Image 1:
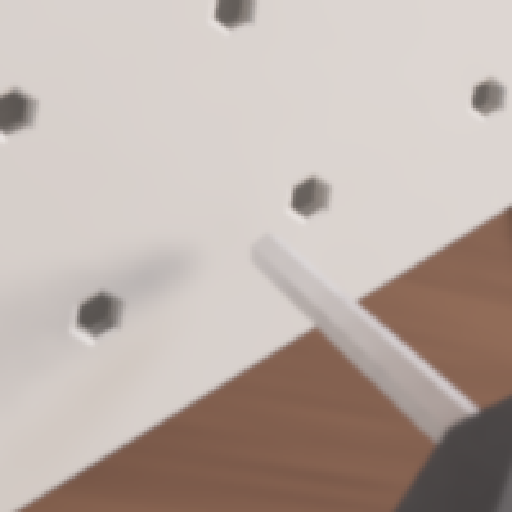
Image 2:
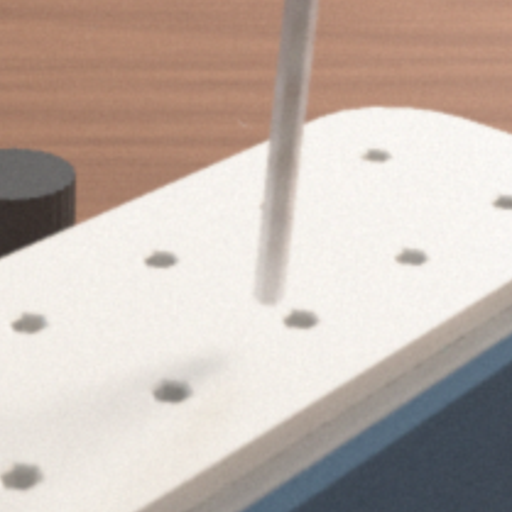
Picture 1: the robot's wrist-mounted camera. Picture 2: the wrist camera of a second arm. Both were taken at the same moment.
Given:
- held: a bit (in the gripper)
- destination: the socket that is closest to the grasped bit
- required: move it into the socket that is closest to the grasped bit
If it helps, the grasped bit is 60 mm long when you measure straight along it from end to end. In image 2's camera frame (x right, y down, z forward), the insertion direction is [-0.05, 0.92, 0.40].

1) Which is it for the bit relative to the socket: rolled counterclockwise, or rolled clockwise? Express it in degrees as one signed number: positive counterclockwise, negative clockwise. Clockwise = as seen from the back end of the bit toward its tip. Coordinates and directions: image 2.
10

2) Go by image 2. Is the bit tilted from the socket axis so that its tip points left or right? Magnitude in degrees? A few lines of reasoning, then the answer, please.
Tip at (268, 300)
30 mm back along its center line: (298, 27)
If it were straight, that would be at (284, 22)
The difference has a component of 14.7 px right
At about 10.56 px/mm, that's 14.7 / 10.56 = 1.4 mm
Its back end leans asin(1.4 / 30) = 3° that way, so its tip points left
Final answer: Left, 3°

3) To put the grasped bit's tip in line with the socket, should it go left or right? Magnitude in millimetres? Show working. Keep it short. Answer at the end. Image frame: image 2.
Tip at (268, 300), socket at (299, 318)
Gap along the axis ≈ 4.8 mm
Pushed straight in, it lands at (265, 341)
Its miss has a component of 32.0 px left
Scale that way ≈ 9.66 px/mm
Offset = 32.0 / 9.66 = 3.3 mm
Final answer: Right, 3.3 mm

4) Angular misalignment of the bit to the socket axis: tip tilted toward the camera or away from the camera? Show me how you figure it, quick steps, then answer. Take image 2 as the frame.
If it were straight, the bit would be seen about 62° from end-on
It's seen about 60° from end-on
Its back end leans 62 - 60 = 2° toward the camera, so its tip points away from the camera
Final answer: Away

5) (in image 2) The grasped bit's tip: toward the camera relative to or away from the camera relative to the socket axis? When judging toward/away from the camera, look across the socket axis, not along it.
Toward
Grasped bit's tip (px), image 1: (266, 249)
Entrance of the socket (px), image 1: (309, 198)
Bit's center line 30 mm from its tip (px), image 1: (402, 375)
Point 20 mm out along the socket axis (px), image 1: (388, 249)
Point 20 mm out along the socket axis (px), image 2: (310, 144)
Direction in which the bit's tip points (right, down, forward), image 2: [-0.10, 0.90, 0.43]
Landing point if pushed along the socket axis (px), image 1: (250, 237)

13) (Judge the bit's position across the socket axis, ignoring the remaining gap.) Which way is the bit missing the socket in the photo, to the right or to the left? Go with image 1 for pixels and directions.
It's missing it to the left.

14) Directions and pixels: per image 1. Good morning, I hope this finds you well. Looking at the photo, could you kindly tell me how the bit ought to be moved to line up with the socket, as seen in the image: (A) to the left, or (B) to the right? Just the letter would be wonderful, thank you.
B

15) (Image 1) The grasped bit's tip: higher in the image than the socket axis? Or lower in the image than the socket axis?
Lower

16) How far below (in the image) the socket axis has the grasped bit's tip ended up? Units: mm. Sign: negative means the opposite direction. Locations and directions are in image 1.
2.8
